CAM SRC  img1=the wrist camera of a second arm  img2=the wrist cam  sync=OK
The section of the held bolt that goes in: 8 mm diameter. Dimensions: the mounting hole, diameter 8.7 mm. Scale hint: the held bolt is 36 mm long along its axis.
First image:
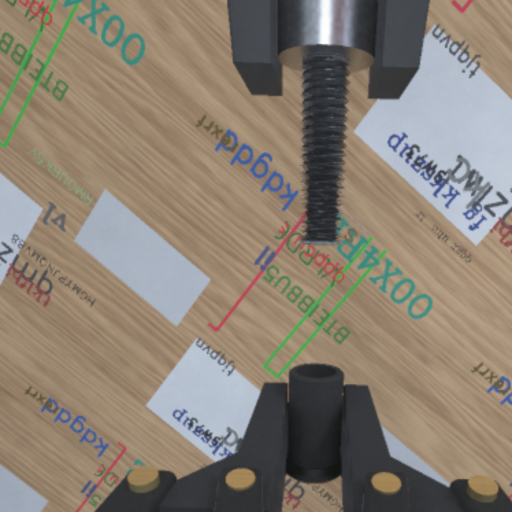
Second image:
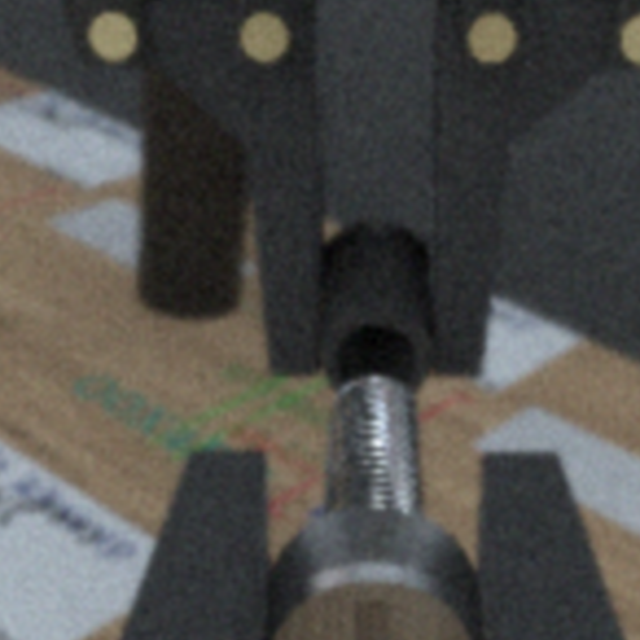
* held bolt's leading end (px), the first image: (320, 243)
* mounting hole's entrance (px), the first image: (316, 371)
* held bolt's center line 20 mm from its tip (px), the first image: (324, 115)
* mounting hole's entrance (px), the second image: (375, 361)
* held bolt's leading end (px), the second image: (374, 414)
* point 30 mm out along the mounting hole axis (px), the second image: (375, 510)
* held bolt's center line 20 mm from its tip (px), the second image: (373, 538)
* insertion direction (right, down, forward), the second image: [0.01, -0.52, 0.86]
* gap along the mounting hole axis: 27 mm
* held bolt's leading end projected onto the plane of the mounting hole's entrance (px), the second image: (375, 293)
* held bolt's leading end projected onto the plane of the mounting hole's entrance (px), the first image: (316, 383)
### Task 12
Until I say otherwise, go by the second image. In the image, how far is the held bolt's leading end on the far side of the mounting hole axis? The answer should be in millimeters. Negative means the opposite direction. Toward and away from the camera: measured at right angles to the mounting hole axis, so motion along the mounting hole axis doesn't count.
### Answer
-8
